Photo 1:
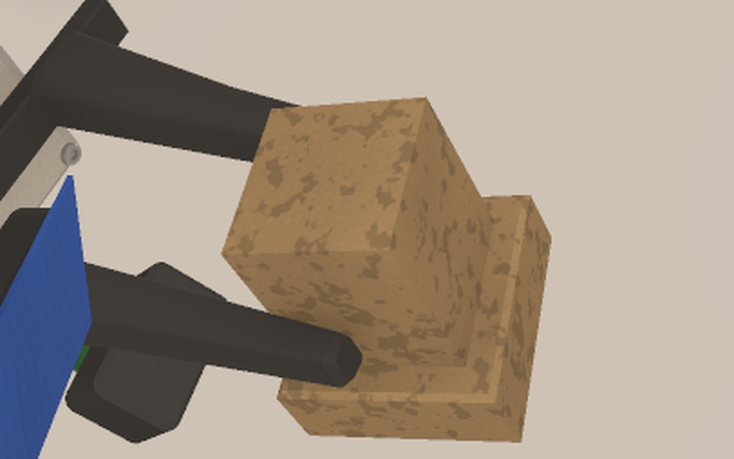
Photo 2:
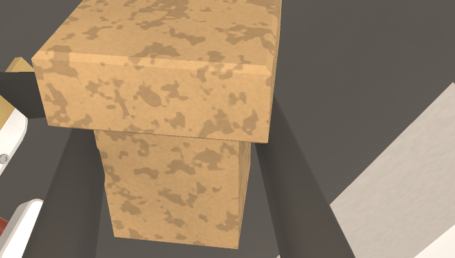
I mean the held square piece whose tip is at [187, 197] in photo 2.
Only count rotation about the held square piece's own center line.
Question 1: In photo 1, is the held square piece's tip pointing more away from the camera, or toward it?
toward
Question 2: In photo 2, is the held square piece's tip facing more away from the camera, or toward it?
away
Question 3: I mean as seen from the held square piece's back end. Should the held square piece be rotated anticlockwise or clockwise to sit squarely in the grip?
anticlockwise
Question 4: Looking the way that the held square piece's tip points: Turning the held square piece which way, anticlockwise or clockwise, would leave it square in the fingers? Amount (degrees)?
13.6° anticlockwise
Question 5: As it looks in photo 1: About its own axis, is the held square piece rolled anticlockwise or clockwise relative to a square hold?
anticlockwise
